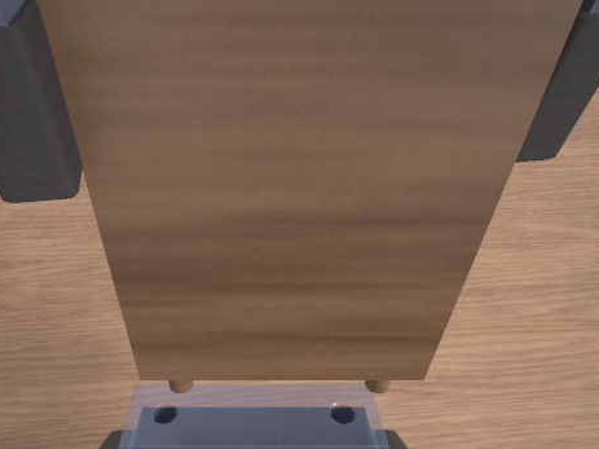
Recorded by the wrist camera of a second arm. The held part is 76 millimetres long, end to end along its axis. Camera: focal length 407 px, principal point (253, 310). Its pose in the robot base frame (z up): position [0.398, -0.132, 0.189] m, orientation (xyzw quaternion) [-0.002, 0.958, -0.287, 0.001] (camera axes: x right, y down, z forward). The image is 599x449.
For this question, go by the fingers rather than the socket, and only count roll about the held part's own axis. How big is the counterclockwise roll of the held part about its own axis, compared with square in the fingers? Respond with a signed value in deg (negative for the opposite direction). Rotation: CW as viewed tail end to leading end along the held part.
-11

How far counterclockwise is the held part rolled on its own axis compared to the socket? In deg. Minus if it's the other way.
0

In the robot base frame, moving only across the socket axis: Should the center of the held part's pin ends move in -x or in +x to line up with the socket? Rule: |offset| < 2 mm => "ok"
+x

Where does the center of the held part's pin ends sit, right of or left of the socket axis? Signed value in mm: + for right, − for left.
6.2

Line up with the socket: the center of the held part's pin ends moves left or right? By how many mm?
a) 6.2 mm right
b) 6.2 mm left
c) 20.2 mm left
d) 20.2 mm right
b

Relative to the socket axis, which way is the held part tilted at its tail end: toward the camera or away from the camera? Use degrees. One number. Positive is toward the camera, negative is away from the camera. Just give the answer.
0

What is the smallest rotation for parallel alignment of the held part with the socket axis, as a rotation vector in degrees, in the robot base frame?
[0, 0, 0]

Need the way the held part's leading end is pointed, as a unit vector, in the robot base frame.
[0.00, 0.28, -0.96]

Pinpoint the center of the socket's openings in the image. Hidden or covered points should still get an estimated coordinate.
(253, 412)

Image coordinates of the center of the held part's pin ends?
(279, 385)

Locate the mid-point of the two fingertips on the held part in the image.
(294, 154)

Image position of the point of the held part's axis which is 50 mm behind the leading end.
(292, 185)

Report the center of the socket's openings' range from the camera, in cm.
11.1 cm

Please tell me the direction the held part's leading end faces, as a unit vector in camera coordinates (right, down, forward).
[0.00, 0.76, 0.65]

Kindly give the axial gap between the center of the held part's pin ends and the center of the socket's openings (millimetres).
12.9 mm

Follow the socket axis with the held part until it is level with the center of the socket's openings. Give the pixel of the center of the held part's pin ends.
(277, 417)
